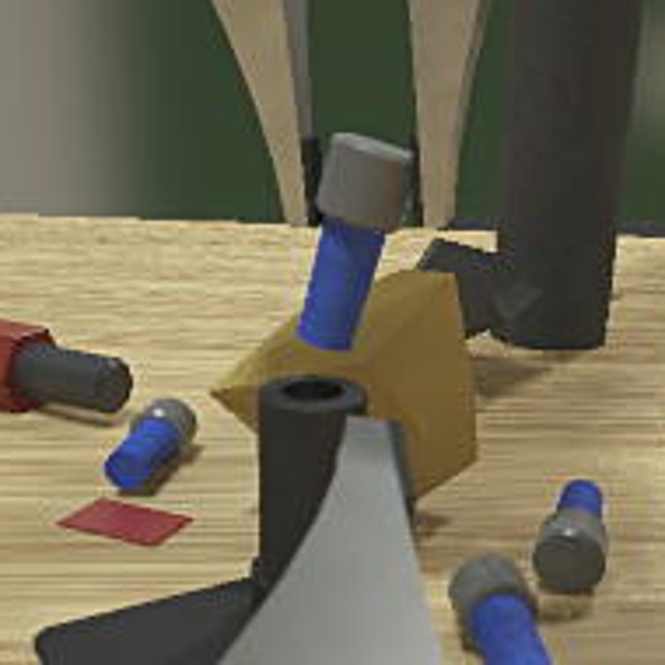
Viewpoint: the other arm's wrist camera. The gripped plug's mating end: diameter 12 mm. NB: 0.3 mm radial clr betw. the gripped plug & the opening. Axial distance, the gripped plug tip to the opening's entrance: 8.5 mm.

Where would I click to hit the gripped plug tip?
(324, 340)

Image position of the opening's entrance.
(313, 390)

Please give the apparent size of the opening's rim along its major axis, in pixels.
65 px

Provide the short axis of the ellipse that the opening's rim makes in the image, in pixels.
20 px

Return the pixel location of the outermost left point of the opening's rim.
(280, 390)

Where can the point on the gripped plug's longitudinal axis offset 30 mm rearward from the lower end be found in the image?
(365, 191)

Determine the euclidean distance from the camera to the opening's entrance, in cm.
19.3 cm

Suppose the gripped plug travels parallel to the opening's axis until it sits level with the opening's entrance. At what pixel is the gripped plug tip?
(323, 382)

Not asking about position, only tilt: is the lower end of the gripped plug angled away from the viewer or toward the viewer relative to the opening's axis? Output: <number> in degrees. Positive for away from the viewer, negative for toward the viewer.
2

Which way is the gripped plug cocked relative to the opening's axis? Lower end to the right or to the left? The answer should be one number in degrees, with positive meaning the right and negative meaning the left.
-14

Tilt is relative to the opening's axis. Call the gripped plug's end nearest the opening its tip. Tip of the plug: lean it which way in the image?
Right
